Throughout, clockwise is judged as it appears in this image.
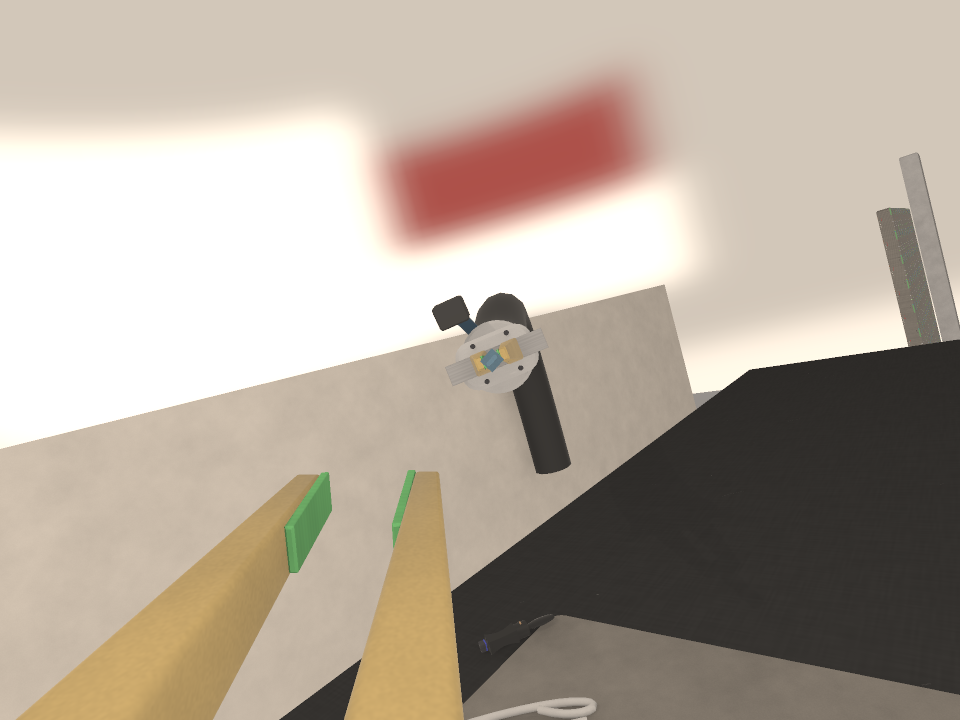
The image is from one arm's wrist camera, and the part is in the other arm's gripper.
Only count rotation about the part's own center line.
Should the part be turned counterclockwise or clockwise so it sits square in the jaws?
Clockwise
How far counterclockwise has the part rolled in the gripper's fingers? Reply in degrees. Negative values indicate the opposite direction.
+26
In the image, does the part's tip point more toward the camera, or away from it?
Toward
